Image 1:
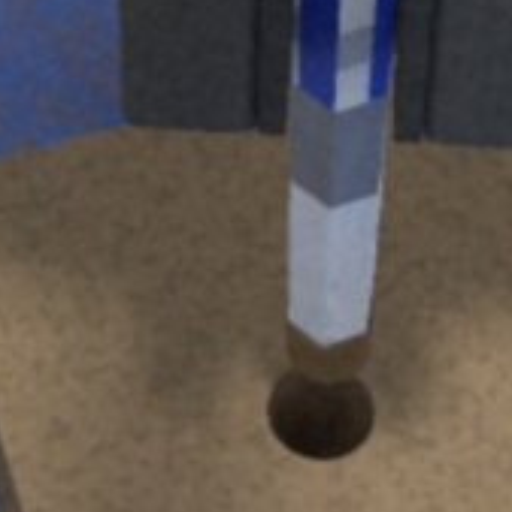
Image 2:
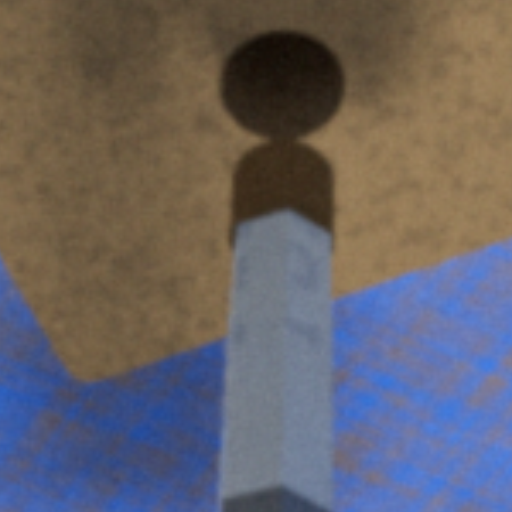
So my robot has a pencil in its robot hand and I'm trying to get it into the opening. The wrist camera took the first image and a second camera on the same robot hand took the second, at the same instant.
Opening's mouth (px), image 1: (321, 411)
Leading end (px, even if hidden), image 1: (327, 347)
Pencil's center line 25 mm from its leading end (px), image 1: (334, 233)
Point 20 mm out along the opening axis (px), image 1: (334, 307)
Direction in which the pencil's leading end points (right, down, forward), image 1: [-0.01, 0.58, 0.82]
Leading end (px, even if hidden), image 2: (283, 171)
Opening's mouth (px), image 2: (282, 86)
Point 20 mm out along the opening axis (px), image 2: (288, 204)
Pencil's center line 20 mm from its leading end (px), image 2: (278, 340)
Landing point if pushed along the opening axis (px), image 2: (279, 92)
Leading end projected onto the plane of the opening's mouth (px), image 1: (318, 416)

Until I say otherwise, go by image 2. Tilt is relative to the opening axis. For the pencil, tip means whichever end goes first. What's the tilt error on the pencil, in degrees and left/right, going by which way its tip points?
3° right

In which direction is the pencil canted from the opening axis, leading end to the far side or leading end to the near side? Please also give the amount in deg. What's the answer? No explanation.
8° to the near side

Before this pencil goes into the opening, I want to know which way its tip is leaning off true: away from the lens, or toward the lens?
Toward the lens

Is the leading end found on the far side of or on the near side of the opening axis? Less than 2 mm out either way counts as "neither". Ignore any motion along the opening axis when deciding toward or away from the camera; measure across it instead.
neither

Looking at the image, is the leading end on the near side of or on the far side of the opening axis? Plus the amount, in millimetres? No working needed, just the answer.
0.6 mm to the far side
